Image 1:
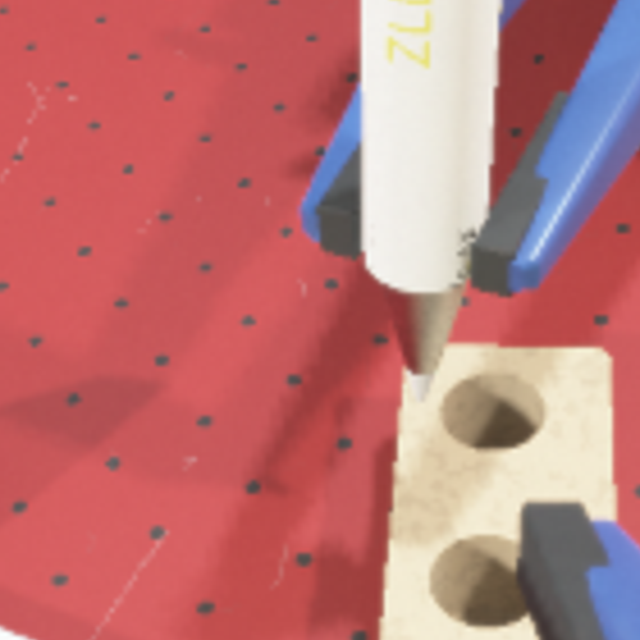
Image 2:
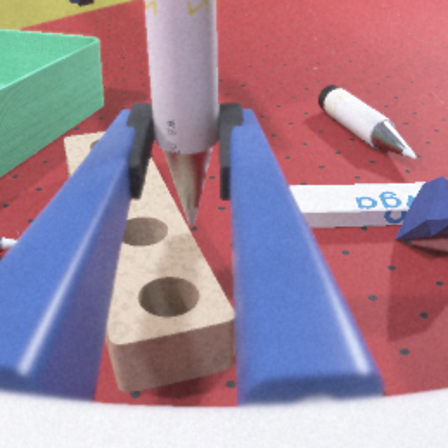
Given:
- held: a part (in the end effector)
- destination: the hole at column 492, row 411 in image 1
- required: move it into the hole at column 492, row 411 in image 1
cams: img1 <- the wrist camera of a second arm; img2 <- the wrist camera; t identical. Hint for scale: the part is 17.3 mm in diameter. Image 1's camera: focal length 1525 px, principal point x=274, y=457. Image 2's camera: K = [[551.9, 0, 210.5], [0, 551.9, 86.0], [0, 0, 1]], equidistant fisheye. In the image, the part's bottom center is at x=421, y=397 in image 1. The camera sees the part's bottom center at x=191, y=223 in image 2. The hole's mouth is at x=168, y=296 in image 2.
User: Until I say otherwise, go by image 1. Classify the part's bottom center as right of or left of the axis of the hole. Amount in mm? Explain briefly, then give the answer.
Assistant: Bottom at x=421, y=397, hole at x=492, y=411
Gap along the axis ≈ 15.9 mm
Pushed straight in, it lands at x=423, y=462
Its miss has a component of 69.8 px left
Scale that way ≈ 5.98 px/mm
Offset = 69.8 / 5.98 = 11.7 mm
=> 11.7 mm left

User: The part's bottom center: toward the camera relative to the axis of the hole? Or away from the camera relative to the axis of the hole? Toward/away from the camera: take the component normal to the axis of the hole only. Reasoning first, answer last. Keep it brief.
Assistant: Image 1: bottom at x=421, y=397, hole at x=492, y=411
Image 2: bottom at x=191, y=223, hole at x=168, y=296
Let g be the gap along the axis, d the offset away from image 1's camera, and s the offset to the right in image 1
s ≈ -11.7 mm
In image 1 it looks 2.0 mm out along the axis: 0.67 g + 0.74 d + 0.02 s = 2.0
In image 2 it looks 21.2 mm out along the axis: 0.75 g - 0.64 d - 0.17 s = 21.2
Solving: g = 15.9 mm, d = -11.4 mm
=> Toward

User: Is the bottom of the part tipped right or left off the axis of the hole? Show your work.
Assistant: Bottom at x=421, y=397
50 mm back along its center line: x=427, y=133
If it were straight, that would be at x=412, y=145
The difference has a component of 14.9 px right
At about 7.49 px/mm, that's 14.9 / 7.49 = 2.0 mm
Its tail end leans asin(2.0 / 50) = 2° that way, so its bottom points left
=> Left

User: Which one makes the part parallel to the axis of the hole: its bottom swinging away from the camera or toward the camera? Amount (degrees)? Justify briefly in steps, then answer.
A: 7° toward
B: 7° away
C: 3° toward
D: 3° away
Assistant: Bottom at x=421, y=397
50 mm back along its center line: x=427, y=133
If it were straight, that would be at x=412, y=145
The difference has a component of 12.0 px away from the camera
At about 4.69 px/mm, that's 12.0 / 4.69 = 2.6 mm
Its tail end leans asin(2.6 / 50) = 3° that way, so its bottom points toward the camera
=> D

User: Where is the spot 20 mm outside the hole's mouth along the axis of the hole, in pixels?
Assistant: x=494, y=327

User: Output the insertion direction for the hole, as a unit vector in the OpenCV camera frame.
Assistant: [0.10, 0.65, 0.76]

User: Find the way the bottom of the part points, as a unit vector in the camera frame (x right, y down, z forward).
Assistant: [0.05, 0.68, 0.73]

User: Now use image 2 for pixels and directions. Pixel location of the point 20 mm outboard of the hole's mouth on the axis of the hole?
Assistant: x=165, y=241

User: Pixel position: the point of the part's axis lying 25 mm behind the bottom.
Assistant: x=187, y=151

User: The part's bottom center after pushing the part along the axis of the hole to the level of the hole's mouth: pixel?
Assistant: x=193, y=265
